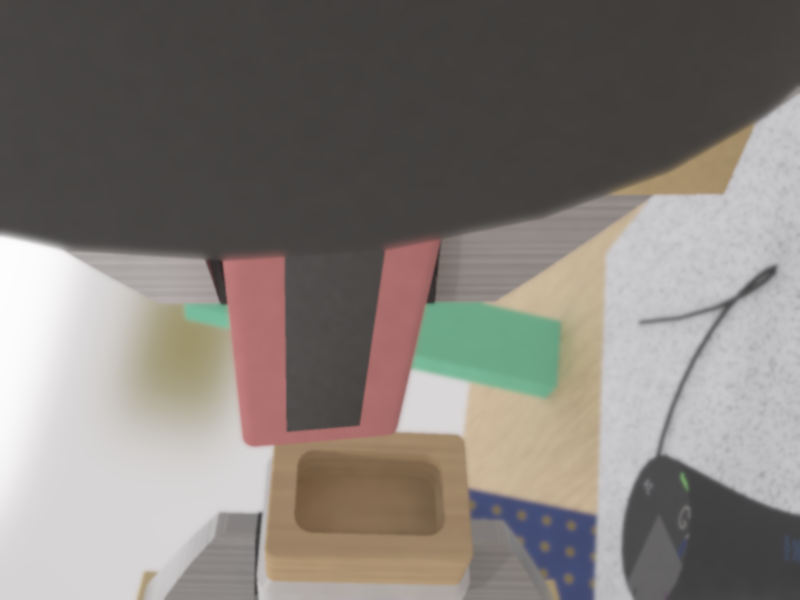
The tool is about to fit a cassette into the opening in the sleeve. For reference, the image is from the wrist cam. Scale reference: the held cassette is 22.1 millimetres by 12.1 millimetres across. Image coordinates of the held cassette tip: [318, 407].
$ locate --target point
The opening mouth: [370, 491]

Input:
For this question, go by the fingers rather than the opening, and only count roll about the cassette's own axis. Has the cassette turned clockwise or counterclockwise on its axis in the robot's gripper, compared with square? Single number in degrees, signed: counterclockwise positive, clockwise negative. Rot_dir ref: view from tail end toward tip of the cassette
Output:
8
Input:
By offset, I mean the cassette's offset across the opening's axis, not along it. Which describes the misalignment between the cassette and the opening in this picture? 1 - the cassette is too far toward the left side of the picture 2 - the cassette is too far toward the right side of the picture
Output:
1
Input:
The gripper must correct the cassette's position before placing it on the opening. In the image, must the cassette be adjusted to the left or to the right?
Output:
To the right
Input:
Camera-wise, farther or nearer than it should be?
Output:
Farther
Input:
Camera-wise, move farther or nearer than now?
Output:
Nearer
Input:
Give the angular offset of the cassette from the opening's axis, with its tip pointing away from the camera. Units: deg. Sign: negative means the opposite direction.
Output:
2
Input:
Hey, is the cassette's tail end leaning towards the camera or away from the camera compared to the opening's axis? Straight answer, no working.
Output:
Towards
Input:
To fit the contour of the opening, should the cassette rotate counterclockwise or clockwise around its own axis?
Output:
Clockwise
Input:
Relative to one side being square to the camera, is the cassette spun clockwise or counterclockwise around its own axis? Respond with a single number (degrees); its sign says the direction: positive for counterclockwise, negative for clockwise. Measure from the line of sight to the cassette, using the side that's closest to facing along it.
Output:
8
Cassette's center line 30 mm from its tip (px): [325, 284]
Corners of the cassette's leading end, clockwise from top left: [248, 383], [380, 373], [389, 431], [251, 443]
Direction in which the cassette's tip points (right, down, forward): [-0.11, 0.58, 0.81]
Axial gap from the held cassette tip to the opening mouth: 24 mm
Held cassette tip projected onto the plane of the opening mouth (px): [314, 481]
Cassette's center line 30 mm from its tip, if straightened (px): [325, 275]
